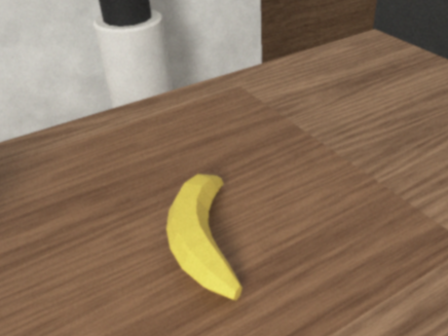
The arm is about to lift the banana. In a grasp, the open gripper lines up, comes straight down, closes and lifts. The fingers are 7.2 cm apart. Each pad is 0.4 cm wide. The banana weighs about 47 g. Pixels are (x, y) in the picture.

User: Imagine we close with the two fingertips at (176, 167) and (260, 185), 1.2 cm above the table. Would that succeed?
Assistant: No
